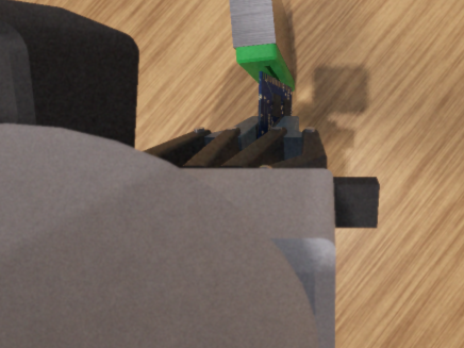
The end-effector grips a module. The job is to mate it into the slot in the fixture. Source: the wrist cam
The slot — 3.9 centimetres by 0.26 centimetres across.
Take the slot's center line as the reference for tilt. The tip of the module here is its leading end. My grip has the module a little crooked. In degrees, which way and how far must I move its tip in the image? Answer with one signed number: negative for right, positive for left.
6°

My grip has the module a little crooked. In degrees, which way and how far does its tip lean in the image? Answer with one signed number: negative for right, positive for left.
-6°

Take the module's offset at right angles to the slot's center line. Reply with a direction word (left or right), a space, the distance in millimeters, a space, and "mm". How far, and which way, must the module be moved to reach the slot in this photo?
left 1.2 mm

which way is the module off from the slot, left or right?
right

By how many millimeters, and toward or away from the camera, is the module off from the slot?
3.7 mm away from the camera.
